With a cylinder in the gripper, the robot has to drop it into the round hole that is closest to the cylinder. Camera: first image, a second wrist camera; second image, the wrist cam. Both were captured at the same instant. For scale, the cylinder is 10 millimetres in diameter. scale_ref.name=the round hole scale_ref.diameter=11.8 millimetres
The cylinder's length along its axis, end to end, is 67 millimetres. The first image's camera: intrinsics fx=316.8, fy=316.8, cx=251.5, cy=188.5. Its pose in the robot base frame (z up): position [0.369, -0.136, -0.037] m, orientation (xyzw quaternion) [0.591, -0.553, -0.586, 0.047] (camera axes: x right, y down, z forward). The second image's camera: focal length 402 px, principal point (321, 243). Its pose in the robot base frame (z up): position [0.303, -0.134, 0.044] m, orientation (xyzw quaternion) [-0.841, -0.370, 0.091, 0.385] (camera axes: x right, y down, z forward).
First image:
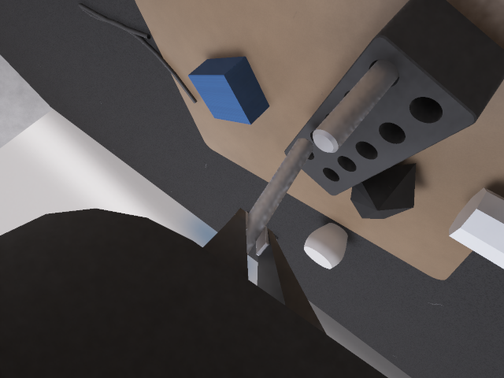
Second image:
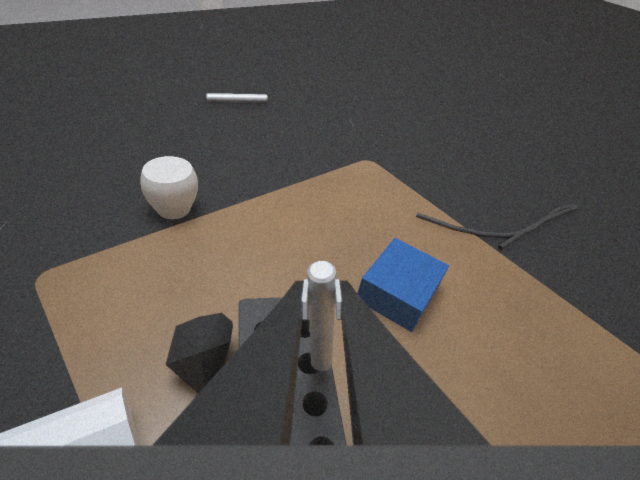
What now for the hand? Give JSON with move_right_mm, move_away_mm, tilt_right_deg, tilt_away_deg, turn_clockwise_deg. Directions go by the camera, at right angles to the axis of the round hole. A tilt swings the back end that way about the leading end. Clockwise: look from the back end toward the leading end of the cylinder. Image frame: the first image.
{"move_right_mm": 3.8, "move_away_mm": 5.7, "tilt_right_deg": -8, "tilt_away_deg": 1, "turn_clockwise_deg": 0}
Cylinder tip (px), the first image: (306, 143)
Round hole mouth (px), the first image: (319, 139)
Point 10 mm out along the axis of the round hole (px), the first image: (308, 151)
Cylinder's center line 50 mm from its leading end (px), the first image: (256, 220)
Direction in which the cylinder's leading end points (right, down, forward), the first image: [0.53, -0.78, 0.33]
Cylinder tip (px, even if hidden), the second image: (321, 362)
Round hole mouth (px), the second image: (309, 363)
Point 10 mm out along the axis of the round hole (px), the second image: (311, 352)
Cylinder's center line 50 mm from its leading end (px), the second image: (321, 298)
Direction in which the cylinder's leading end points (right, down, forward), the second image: [0.00, 0.69, 0.72]
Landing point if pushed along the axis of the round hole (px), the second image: (318, 373)
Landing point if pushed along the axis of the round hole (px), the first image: (317, 130)

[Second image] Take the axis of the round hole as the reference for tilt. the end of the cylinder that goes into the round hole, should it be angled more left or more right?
left

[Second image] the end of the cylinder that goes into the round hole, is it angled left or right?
right

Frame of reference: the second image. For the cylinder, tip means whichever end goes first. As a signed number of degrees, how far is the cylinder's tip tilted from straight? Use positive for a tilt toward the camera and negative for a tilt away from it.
-4°

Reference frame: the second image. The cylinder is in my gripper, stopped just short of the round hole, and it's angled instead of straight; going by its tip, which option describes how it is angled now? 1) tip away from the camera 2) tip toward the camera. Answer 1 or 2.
1
